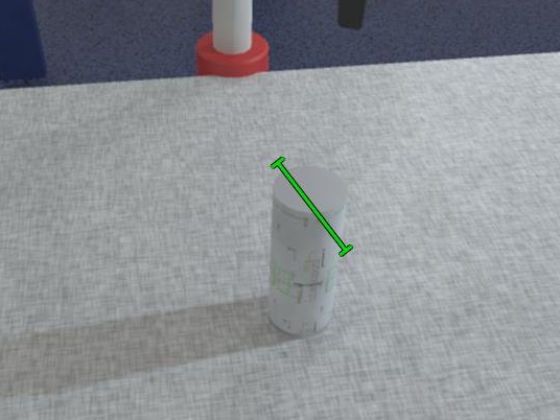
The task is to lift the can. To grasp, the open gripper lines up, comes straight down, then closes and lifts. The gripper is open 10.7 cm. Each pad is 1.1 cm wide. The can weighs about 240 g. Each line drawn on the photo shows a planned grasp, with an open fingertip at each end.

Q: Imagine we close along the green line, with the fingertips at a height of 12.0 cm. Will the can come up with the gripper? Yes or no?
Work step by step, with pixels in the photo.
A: Open fingertips: (277, 162) and (345, 250)
Way in: clear.
The fingers overlap it by 1.4 cm from their tips.
Width at the pads: 5.2 cm
Once gripped, the pads press on it head-on.
Weight: about 240 g
Center of mass: (304, 256), 0.2 cm horizontally from the middle of where it's gripped
The pads can hold that.
Answer: Yes
